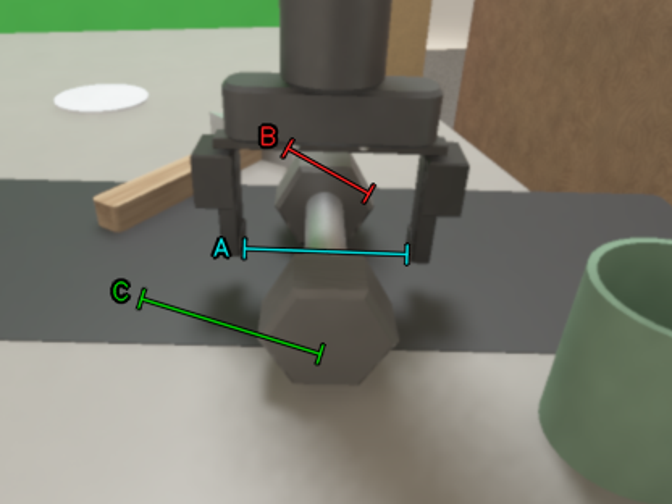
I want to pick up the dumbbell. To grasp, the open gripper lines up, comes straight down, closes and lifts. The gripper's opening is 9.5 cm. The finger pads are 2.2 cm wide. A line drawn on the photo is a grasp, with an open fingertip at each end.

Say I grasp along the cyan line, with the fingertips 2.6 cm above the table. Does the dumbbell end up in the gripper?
Yes.
